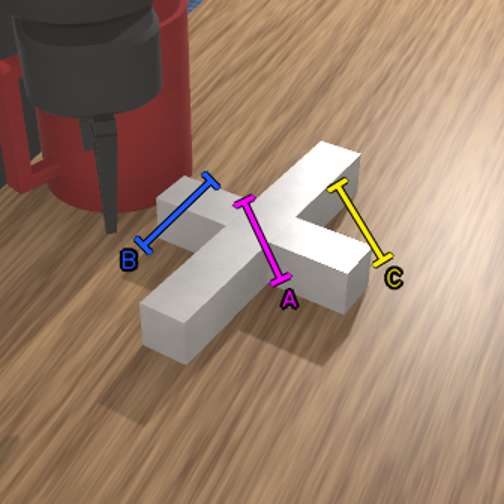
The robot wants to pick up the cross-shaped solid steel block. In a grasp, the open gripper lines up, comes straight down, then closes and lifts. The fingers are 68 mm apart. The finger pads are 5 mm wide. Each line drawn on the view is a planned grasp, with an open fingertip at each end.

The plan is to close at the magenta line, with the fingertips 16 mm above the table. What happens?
It's held firmly, and lifts cleanly.
